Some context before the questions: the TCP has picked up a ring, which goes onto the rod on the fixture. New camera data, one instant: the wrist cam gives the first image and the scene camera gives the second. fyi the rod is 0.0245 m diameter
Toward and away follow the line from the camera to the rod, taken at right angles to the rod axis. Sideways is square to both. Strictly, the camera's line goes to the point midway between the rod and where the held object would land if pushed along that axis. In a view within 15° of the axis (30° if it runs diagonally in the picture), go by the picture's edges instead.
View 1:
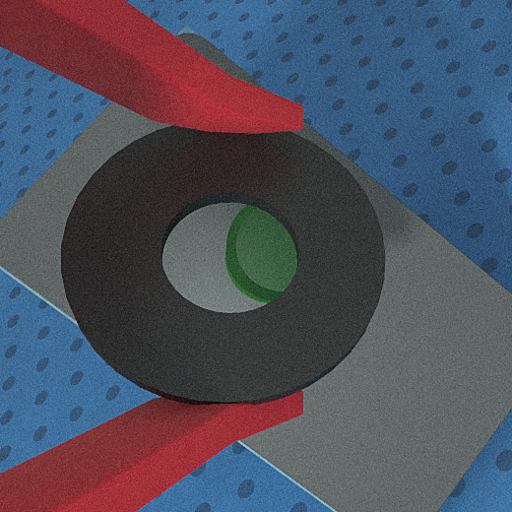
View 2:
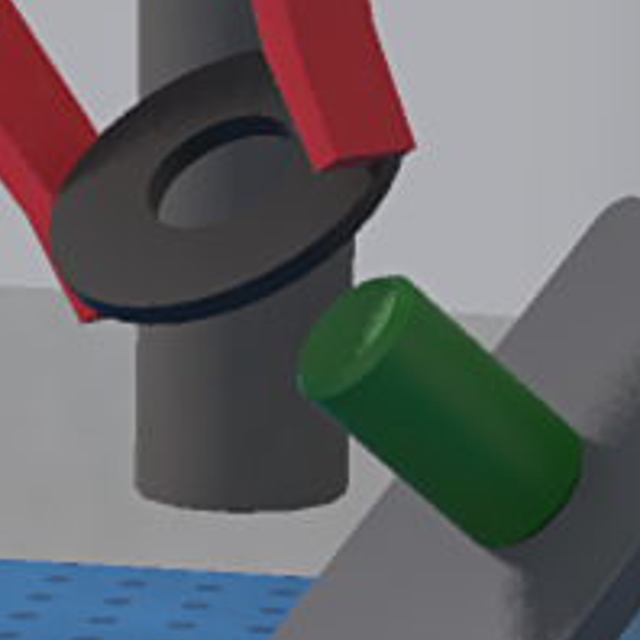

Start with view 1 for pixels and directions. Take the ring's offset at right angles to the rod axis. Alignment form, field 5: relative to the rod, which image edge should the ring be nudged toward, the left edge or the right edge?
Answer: Right edge

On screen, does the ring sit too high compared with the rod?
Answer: No

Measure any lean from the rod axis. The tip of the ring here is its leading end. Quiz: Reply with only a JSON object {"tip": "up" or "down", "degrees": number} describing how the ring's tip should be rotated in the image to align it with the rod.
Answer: {"tip": "up", "degrees": 20}

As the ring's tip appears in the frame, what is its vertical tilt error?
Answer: Tip tilted down
